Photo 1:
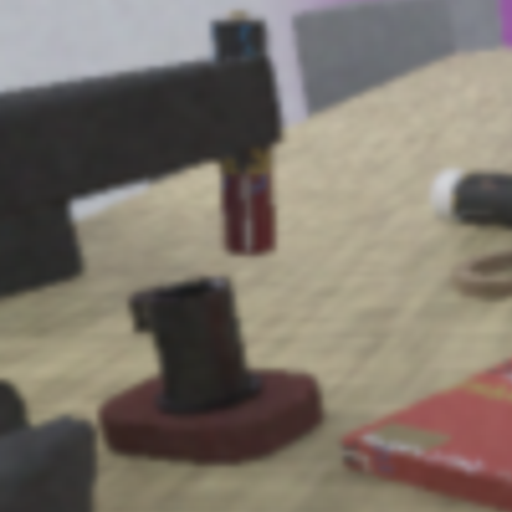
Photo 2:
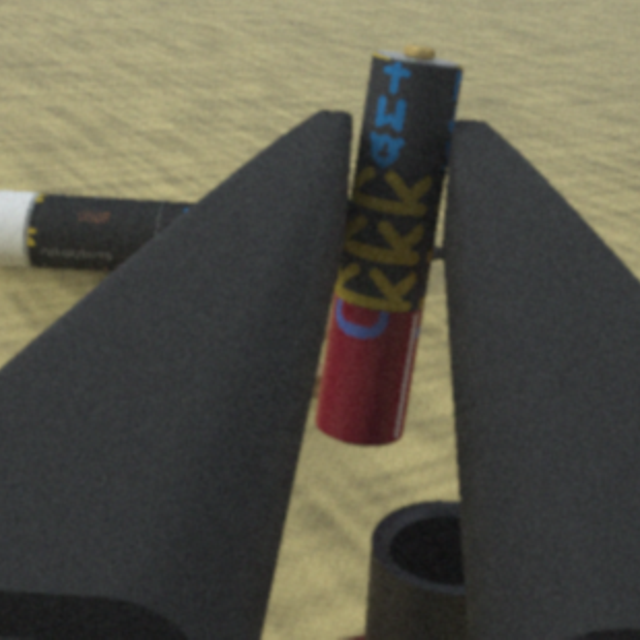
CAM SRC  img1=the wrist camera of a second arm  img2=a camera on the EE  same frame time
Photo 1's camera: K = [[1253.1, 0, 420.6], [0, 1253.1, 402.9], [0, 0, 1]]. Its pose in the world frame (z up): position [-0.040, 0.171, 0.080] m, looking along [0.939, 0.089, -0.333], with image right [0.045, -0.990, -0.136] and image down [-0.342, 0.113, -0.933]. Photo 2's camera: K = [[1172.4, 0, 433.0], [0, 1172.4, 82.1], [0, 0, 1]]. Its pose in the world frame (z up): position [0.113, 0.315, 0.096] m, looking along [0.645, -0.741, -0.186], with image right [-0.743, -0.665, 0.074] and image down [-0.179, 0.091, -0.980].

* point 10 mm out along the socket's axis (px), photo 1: (176, 235)
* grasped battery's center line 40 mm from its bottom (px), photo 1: (239, 40)

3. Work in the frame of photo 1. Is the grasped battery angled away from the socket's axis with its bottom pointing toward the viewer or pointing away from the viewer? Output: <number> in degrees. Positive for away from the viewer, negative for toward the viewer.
+2
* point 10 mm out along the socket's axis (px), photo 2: (460, 451)
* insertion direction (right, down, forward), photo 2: [-0.07, 0.98, 0.19]
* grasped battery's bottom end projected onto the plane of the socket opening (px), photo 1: (251, 256)
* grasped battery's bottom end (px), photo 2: (358, 429)
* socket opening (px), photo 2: (452, 544)
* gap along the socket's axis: 1.0 mm
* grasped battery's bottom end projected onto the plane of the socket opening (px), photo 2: (358, 437)

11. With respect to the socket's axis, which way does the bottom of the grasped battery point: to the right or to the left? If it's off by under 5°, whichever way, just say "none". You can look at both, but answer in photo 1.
left

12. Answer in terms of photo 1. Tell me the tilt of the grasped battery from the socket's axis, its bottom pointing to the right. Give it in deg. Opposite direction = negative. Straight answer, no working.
-7
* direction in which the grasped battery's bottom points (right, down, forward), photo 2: [-0.16, 0.98, 0.09]
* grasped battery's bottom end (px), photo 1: (250, 251)
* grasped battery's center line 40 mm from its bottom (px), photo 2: (413, 92)
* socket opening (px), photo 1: (187, 289)

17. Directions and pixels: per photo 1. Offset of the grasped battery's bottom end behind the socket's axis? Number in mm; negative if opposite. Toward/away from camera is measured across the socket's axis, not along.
+19.1

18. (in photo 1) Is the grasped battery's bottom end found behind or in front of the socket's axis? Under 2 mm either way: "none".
behind
